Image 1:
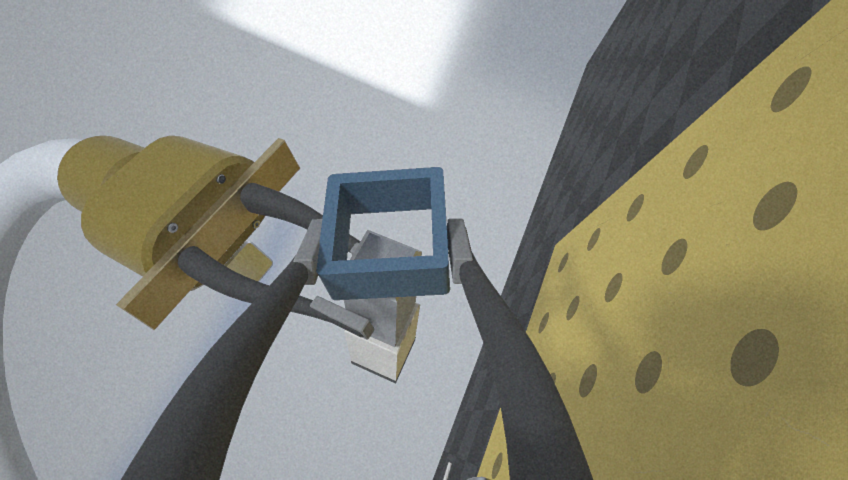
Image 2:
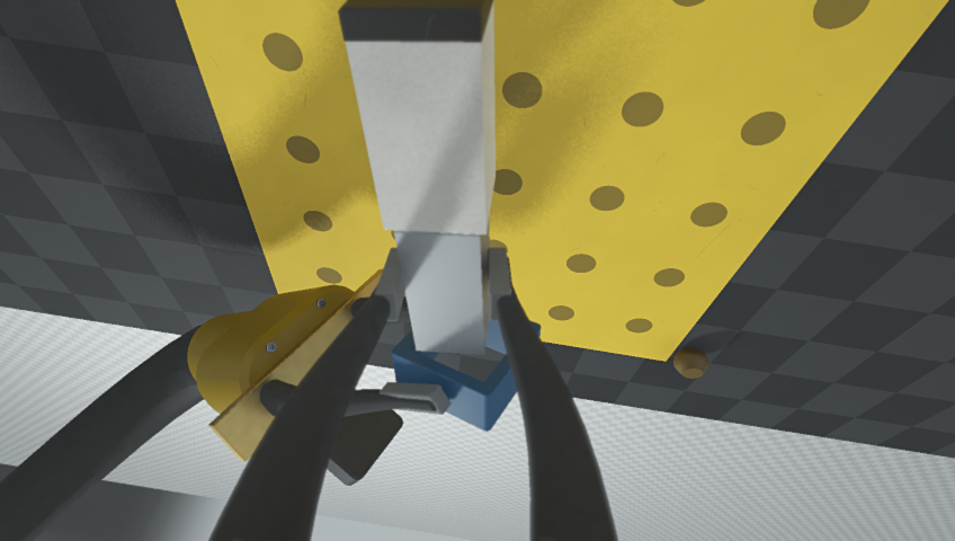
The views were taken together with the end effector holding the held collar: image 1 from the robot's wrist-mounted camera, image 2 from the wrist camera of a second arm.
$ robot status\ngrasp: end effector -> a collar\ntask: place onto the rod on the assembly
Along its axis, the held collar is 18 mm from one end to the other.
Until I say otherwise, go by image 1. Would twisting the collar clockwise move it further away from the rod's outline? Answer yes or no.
No

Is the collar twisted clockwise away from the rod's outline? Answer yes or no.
No

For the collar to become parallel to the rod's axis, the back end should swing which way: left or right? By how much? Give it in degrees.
Right, 8°

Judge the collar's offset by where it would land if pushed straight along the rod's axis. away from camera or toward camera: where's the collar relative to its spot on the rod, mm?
away from camera, 2.7 mm

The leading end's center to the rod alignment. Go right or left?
Left

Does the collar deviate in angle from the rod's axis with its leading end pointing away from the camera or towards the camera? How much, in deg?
Towards, 3°
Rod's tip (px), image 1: (381, 262)
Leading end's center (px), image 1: (391, 246)
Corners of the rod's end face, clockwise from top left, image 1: (369, 232), (415, 251), (394, 293), (345, 273)
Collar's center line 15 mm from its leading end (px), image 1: (385, 222)
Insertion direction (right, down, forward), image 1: [-0.07, 0.51, 0.86]
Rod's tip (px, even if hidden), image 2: (455, 330)
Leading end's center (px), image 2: (468, 337)
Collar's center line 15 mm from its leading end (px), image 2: (468, 366)
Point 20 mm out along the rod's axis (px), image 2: (458, 363)
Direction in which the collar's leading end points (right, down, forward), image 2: [0.00, -0.82, -0.58]
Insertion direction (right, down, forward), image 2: [-0.03, -0.72, -0.69]
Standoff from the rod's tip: 6.4 mm
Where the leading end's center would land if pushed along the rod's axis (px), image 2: (467, 326)
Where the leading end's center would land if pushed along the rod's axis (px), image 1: (391, 255)

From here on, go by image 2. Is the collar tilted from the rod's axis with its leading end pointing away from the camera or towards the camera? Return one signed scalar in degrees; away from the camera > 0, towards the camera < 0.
8

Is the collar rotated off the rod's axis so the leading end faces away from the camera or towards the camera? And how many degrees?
Away, 8°
